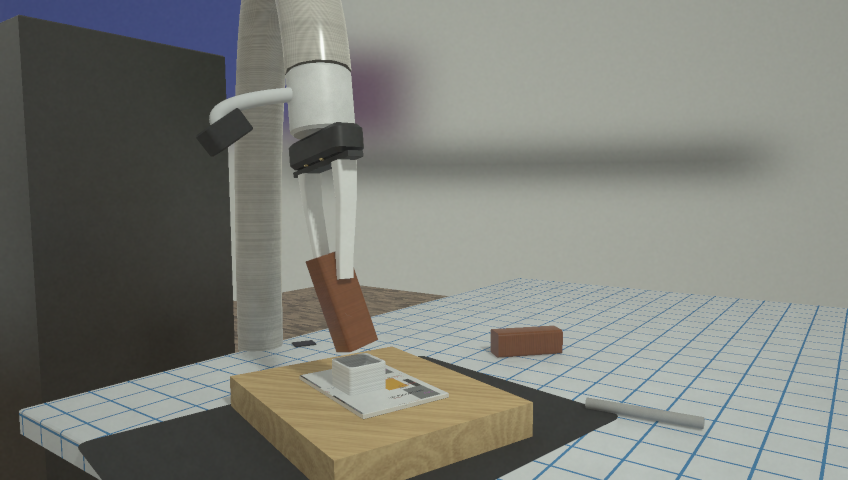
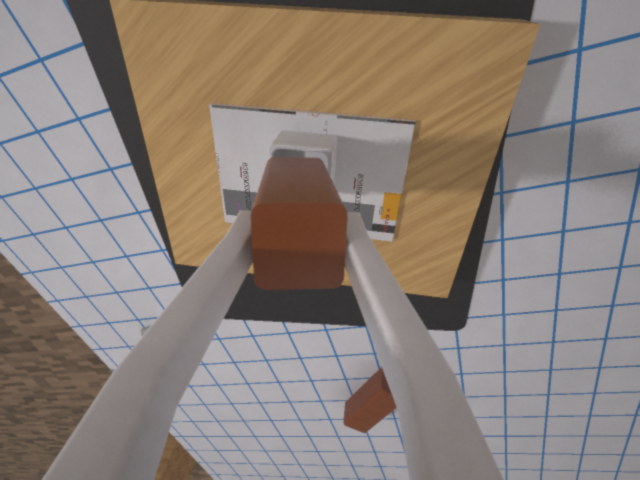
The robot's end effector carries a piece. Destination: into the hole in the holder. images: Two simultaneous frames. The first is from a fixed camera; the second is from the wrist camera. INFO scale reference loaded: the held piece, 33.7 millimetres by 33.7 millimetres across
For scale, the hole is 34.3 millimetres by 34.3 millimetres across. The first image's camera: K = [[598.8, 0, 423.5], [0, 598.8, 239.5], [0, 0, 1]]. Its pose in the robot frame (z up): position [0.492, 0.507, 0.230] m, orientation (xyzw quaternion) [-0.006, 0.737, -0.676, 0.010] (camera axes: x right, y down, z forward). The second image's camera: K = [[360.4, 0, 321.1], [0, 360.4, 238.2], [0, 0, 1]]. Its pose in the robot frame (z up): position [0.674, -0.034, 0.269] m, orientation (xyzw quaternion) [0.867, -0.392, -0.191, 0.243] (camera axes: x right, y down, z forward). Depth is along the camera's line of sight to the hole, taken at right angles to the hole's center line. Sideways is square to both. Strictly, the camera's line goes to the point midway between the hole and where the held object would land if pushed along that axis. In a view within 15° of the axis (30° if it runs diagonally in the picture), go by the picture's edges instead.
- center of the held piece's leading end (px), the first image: [357, 345]
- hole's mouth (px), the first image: [358, 360]
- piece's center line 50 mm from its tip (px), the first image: [340, 297]
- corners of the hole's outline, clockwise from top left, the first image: [334, 359], [365, 353], [382, 361], [351, 367]
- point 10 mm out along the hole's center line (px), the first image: [358, 350]
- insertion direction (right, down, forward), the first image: [0.01, 1.00, 0.09]
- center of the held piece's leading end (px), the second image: [295, 185]
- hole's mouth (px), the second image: [300, 177]
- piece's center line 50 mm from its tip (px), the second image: [297, 211]
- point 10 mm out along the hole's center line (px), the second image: [297, 184]
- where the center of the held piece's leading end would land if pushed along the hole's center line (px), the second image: [300, 175]
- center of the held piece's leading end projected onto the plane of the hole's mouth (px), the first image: [357, 360]

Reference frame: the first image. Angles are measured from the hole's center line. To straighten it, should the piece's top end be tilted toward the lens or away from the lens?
Toward the lens, 4 degrees.

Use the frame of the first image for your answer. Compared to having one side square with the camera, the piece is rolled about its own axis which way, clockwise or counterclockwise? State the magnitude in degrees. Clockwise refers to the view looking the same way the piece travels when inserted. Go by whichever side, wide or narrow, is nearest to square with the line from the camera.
counterclockwise, 26°

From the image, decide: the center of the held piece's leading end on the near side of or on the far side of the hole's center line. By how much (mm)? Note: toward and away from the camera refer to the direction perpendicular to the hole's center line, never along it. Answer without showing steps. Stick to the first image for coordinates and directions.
near side, 1 mm

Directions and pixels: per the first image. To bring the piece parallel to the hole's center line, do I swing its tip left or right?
left

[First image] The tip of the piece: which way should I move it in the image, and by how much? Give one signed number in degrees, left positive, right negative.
18°

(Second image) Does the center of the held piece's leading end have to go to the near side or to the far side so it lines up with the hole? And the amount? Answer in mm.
far side, 1 mm
